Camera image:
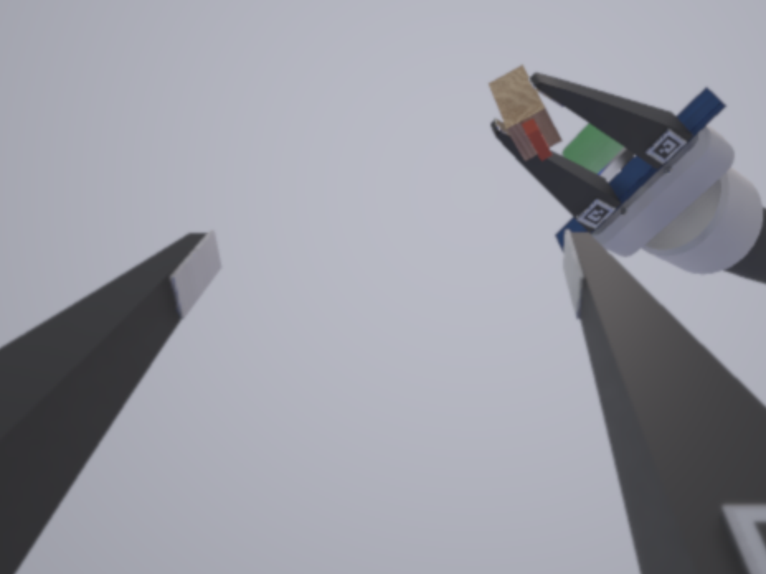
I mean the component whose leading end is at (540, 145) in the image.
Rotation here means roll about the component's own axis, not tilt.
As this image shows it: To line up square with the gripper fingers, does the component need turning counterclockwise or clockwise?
counterclockwise
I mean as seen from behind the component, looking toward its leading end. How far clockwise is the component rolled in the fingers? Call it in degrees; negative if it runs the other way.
-24.2
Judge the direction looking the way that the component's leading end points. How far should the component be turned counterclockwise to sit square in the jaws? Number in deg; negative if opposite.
-24.2
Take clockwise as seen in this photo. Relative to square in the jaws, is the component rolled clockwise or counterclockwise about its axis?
clockwise
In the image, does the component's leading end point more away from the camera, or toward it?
toward
